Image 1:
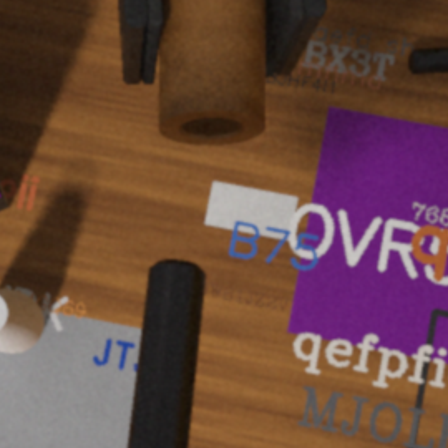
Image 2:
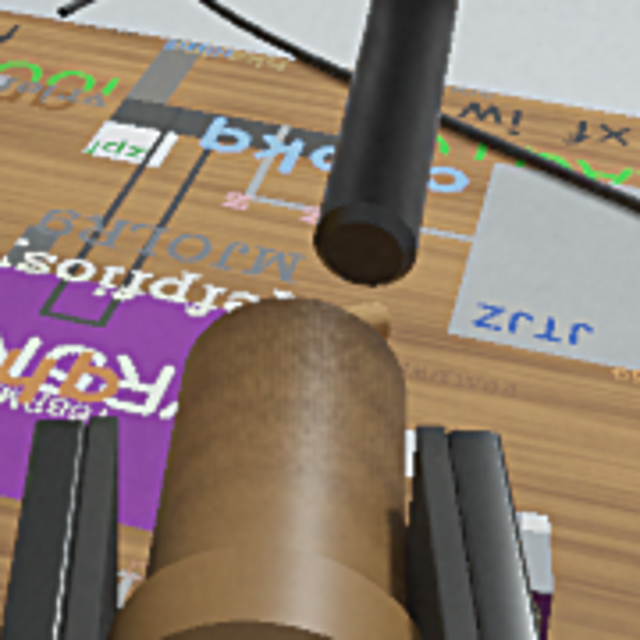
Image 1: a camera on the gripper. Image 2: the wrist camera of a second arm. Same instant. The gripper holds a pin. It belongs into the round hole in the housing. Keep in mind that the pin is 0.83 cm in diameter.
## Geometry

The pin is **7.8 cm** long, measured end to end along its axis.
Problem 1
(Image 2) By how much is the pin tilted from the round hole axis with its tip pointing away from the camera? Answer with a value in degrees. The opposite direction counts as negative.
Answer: 6.7
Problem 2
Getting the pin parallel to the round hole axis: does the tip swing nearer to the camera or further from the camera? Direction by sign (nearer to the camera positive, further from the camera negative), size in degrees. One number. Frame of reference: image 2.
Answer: 6.7
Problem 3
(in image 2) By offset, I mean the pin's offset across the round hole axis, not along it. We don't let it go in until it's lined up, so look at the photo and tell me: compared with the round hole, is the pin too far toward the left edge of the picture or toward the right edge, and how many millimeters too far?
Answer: Toward the right edge, 4.4 mm
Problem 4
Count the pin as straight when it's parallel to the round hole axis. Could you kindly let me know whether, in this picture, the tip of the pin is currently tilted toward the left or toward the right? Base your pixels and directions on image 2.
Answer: The tip is tilted toward the left.
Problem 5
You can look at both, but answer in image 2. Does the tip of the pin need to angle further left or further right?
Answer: Further right
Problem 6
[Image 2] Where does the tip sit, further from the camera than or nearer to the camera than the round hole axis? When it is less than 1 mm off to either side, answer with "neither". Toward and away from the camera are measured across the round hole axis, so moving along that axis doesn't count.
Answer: further
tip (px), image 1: (178, 265)
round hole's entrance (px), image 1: (211, 129)
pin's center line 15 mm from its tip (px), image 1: (166, 369)
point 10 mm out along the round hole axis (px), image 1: (211, 197)
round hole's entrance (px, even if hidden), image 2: (293, 392)
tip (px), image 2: (363, 254)
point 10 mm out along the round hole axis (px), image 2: (301, 304)
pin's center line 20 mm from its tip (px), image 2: (394, 104)
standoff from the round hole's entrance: 19.7 mm
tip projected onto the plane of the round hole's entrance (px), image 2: (356, 420)
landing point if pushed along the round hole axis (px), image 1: (180, 132)
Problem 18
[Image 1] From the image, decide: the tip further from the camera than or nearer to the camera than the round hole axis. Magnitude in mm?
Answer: 1.4 mm further
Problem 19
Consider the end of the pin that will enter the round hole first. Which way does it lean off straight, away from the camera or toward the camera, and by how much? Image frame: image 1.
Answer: Away from the camera, 7.2°
